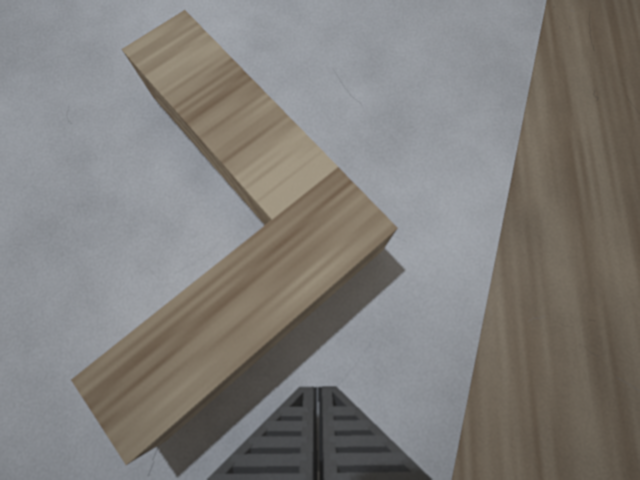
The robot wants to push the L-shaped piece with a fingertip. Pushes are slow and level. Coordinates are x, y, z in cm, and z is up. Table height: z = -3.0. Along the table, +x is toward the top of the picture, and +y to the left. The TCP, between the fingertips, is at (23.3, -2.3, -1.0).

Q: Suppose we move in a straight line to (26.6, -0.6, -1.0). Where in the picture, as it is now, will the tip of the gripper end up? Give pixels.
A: (258, 272)

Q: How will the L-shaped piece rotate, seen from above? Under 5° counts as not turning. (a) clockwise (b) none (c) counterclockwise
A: b
